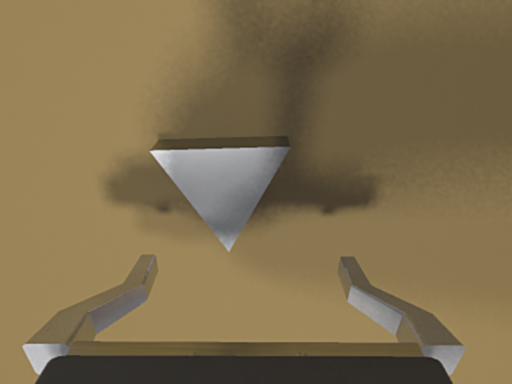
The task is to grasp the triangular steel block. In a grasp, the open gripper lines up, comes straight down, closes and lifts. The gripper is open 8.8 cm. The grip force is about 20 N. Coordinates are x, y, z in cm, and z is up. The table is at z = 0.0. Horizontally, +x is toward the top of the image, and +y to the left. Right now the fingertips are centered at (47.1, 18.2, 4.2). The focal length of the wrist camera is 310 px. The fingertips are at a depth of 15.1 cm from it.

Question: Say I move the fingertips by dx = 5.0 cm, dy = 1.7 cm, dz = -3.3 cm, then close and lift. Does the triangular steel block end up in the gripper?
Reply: Yes

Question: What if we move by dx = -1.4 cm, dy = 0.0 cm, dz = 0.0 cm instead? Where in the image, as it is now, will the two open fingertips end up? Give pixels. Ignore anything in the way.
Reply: (161, 285) and (334, 286)

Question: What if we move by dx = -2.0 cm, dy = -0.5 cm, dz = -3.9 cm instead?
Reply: (186, 245) and (327, 246)

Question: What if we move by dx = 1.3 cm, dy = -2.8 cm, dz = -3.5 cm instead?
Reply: (219, 202) and (374, 204)

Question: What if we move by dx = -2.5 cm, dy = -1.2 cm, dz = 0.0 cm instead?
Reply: (187, 299) and (355, 301)

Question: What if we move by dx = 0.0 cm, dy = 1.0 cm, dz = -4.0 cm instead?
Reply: (157, 218) and (305, 219)

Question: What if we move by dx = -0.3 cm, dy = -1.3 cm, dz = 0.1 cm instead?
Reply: (185, 268) and (365, 270)
